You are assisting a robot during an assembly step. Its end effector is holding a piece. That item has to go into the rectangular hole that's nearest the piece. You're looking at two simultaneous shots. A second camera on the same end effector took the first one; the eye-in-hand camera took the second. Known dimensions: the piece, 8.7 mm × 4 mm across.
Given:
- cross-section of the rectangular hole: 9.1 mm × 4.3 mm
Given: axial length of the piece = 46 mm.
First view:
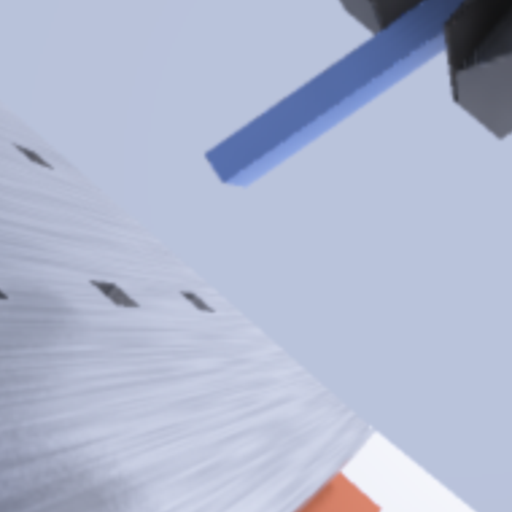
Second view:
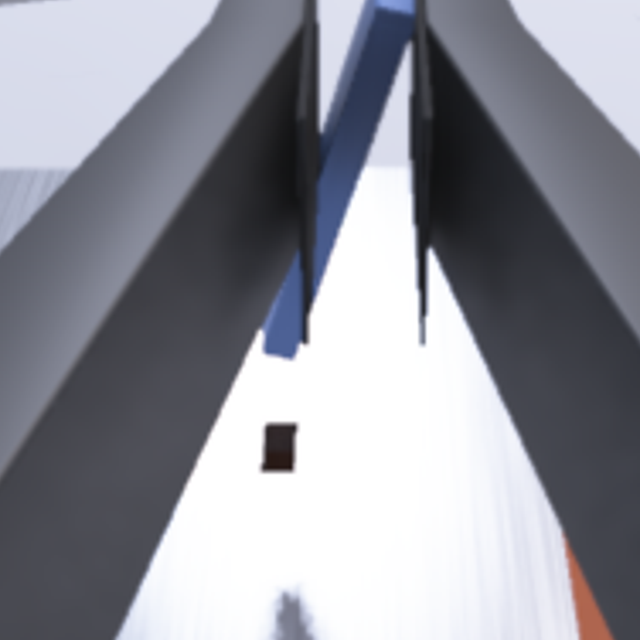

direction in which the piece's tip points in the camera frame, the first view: [-0.82, 0.56, 0.05]

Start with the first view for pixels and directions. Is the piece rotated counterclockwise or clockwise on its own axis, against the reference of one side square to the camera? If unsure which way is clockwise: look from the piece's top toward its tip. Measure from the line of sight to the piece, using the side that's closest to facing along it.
clockwise

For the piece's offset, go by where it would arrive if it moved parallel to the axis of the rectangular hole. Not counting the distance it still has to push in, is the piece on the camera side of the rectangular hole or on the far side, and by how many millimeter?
On the camera side, 2.2 mm.

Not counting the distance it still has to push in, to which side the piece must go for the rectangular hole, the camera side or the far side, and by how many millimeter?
To the far side, 2.2 mm.
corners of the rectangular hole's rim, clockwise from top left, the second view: x=263, y=419, x=299, y=419, x=296, y=474, x=258, y=474
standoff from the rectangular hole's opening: 18.3 mm
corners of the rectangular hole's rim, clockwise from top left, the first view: x=87, y=280, x=114, y=283, x=141, y=307, x=117, y=306
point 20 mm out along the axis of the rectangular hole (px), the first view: x=234, y=159
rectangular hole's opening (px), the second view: x=279, y=446
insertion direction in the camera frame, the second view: [0.00, 0.90, 0.43]

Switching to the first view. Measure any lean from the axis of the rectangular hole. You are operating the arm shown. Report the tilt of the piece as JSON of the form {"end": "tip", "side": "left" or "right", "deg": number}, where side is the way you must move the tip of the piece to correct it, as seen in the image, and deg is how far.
{"end": "tip", "side": "right", "deg": 13.6}

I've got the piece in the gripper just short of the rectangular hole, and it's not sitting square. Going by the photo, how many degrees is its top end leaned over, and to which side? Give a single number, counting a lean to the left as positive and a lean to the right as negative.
-13.6°
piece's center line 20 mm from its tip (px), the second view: x=326, y=194
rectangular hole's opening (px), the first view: x=115, y=294
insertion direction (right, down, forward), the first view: [-0.65, 0.76, -0.09]
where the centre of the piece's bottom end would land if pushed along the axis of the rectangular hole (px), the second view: x=283, y=459
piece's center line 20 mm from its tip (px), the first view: x=371, y=69
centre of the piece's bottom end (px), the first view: x=224, y=171
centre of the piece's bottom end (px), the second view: x=279, y=331
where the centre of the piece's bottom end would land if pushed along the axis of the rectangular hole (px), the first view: x=113, y=297

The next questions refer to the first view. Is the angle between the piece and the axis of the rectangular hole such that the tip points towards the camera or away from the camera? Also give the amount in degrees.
10.1° away

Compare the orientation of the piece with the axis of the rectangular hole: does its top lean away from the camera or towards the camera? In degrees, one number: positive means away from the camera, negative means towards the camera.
-10.1
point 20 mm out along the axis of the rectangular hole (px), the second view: x=274, y=307
